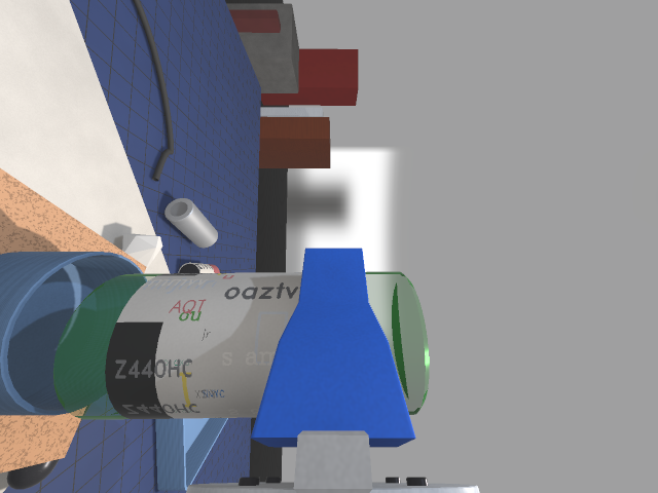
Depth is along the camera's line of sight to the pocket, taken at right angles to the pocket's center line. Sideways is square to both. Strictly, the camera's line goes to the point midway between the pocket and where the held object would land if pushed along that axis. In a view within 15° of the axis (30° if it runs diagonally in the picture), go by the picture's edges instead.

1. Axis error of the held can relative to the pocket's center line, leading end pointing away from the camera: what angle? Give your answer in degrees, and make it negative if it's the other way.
0
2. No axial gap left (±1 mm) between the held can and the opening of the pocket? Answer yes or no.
No
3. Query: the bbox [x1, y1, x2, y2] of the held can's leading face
[54, 278, 161, 412]
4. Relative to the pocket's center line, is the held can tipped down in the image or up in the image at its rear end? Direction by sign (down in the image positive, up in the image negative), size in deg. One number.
-1
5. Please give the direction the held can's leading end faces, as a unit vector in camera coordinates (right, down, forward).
[-1.00, 0.01, -0.01]
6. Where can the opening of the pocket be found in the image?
[99, 325]
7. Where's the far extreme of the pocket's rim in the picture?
[148, 327]
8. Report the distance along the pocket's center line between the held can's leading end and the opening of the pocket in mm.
7 mm
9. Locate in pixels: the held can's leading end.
[120, 339]
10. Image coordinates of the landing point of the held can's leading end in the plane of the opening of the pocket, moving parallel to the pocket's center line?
[102, 339]
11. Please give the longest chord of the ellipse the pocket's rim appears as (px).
173
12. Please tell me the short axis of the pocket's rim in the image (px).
121
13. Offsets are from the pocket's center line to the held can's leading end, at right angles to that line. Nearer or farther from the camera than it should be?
farther
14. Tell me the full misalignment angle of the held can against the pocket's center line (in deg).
1
